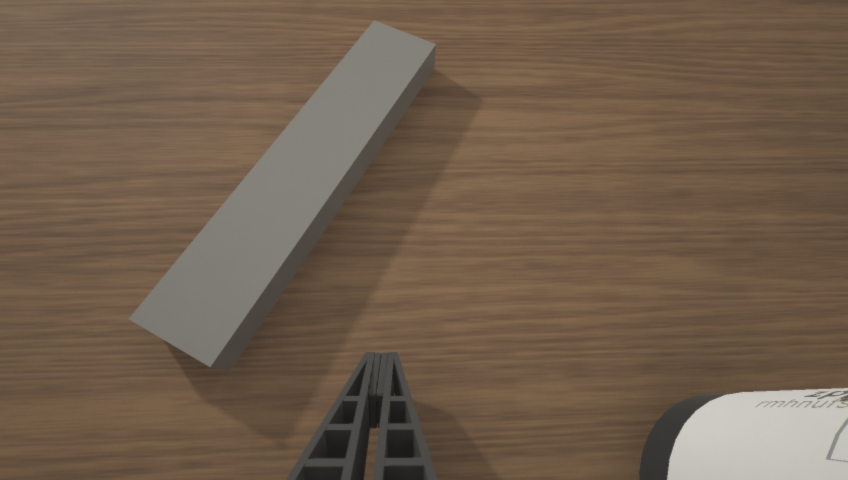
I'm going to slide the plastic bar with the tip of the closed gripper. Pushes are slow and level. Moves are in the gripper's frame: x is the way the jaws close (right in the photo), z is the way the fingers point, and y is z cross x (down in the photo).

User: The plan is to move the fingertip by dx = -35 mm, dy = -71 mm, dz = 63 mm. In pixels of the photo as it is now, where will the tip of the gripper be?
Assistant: (308, 136)

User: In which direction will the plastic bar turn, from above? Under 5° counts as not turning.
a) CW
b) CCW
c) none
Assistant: c

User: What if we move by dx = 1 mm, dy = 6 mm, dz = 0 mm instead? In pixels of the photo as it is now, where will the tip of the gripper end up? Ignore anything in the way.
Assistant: (384, 381)
